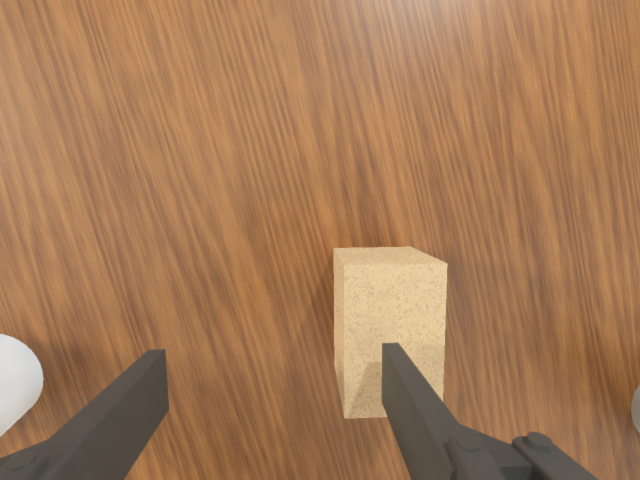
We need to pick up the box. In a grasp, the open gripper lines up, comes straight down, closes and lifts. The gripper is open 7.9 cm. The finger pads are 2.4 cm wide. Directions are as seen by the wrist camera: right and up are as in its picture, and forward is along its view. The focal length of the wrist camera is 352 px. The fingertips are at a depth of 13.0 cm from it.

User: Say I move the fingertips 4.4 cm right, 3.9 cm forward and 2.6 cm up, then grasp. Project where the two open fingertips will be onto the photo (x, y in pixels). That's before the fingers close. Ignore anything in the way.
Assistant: [296, 292] and [458, 288]

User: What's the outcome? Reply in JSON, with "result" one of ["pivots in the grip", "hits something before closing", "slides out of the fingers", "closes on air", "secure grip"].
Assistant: {"result": "secure grip"}

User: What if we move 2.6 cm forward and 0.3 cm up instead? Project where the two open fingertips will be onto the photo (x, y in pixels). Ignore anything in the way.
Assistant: [192, 350] and [371, 345]

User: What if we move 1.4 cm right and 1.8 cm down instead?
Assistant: [204, 428] and [418, 420]

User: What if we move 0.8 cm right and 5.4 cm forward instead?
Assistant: [228, 338] and [379, 334]
